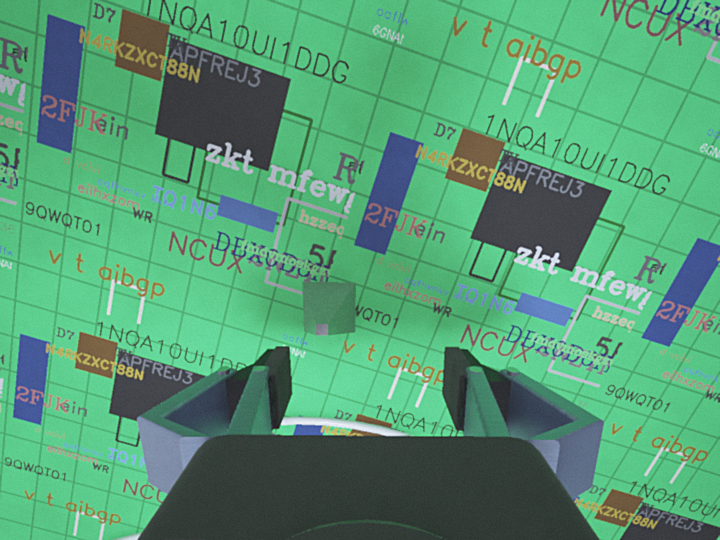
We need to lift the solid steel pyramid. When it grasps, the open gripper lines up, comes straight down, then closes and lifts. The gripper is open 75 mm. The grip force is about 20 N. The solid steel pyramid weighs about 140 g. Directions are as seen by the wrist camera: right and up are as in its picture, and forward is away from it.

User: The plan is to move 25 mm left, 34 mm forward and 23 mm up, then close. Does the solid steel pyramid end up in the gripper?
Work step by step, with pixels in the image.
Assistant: Open fingertips: (262, 314) and (387, 314)
Their height above the table: 19 mm
Way in: clear.
The fingers overlap it by 17 mm from their tips.
Width at the pads: 19 mm
Once gripped, the pads press on it about 20° from head-on.
Weight: about 140 g
Center of mass: (327, 313), 0 mm horizontally from the middle of where it's gripped
The pads can hold that.
Answer: Yes.
